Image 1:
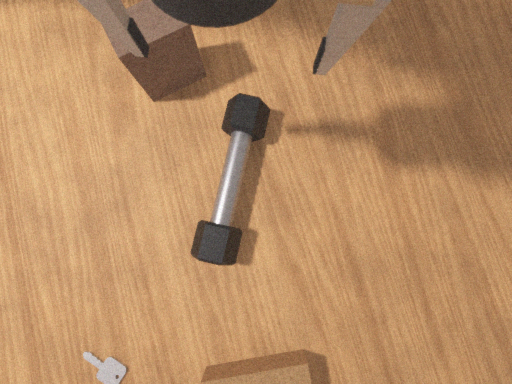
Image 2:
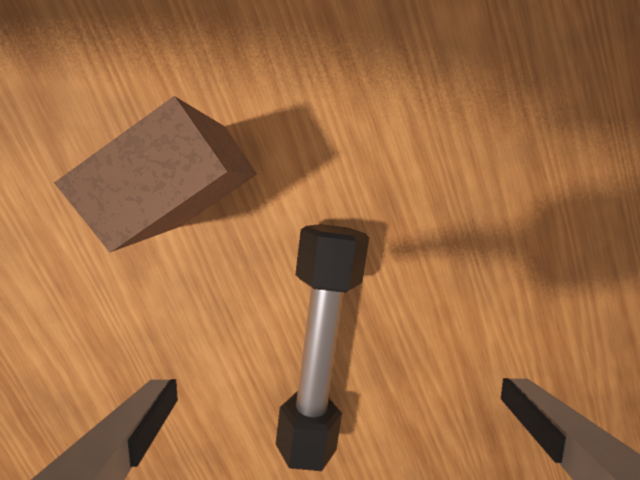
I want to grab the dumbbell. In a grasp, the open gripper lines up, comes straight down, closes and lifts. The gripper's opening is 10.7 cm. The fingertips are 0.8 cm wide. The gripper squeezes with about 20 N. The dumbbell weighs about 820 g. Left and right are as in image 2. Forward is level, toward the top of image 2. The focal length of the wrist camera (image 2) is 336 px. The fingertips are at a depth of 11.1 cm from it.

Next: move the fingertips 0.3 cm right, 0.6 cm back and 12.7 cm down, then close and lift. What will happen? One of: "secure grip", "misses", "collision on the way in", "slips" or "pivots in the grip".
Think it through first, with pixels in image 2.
Open fingertips: (253, 286) and (405, 286)
Their height above the table: 2.6 cm
Way in: clear.
The fingers overlap it by 1.6 cm from their tips.
They meet a corner or a slope.
That's too steep for friction to hold.
Answer: slips
